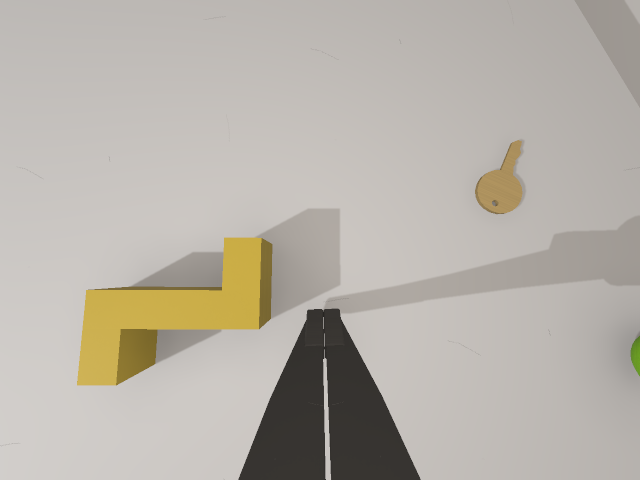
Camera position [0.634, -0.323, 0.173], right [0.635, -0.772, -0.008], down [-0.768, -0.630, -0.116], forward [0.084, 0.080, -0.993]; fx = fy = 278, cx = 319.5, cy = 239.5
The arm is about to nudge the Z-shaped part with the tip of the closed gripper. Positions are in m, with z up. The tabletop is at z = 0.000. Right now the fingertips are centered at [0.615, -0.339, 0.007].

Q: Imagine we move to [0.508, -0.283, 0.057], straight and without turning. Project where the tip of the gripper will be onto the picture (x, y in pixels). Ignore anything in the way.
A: [38, 458]

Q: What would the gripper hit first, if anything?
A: Nothing

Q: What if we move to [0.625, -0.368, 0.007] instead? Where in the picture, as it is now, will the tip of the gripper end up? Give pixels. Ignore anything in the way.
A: [372, 334]

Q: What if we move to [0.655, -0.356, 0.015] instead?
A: [391, 281]
